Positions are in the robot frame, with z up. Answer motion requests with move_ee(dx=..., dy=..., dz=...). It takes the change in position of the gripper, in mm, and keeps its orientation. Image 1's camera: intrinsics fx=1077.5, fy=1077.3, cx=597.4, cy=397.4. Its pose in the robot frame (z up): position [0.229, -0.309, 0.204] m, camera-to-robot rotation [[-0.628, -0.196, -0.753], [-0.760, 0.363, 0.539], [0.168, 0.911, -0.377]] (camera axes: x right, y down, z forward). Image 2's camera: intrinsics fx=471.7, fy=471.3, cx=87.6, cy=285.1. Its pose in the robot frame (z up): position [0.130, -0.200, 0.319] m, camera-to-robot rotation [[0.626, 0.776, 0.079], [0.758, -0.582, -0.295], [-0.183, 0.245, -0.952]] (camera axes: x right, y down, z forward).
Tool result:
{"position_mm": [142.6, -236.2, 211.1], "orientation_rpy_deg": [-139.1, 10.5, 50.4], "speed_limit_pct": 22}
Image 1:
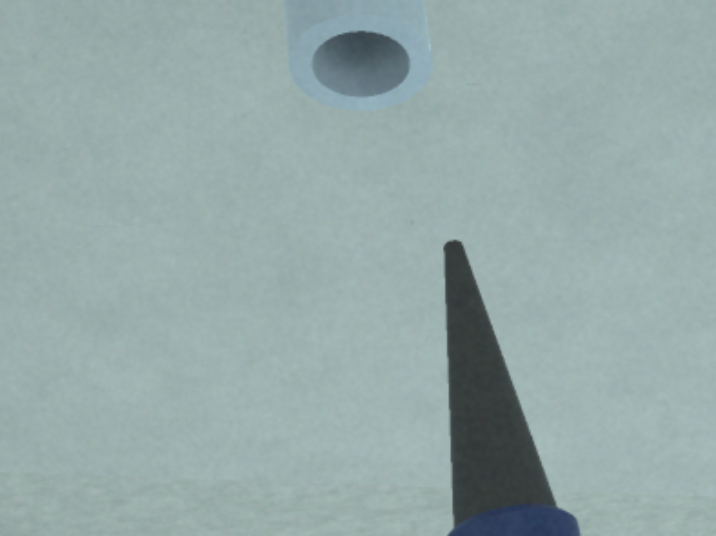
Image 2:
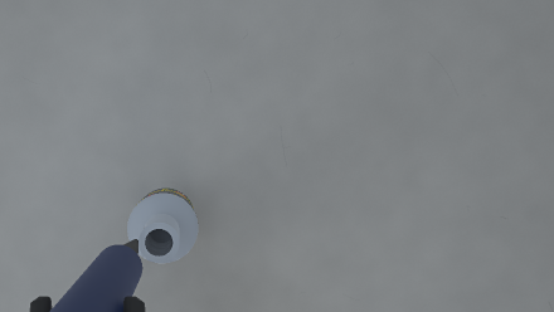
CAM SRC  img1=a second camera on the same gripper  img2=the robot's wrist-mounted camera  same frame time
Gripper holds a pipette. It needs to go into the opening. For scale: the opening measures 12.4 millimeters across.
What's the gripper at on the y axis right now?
-236.2
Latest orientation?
[-139.1, 10.5, 50.4]
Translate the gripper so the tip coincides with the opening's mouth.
move_ee(dx=8.5, dy=3.7, dz=-25.9)
